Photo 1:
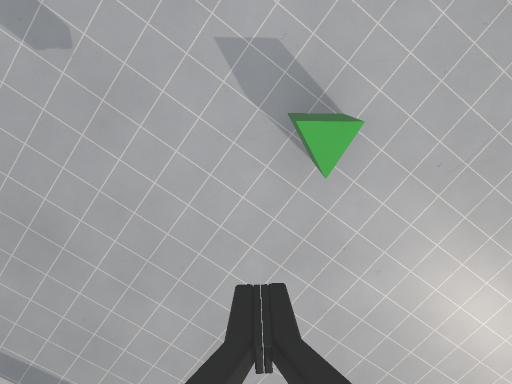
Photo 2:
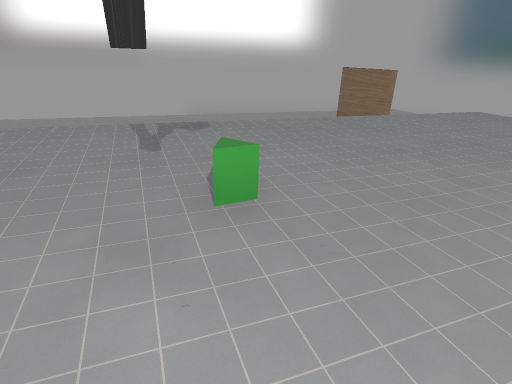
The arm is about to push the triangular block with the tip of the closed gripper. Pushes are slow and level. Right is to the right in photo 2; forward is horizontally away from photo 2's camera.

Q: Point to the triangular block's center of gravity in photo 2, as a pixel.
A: (231, 171)
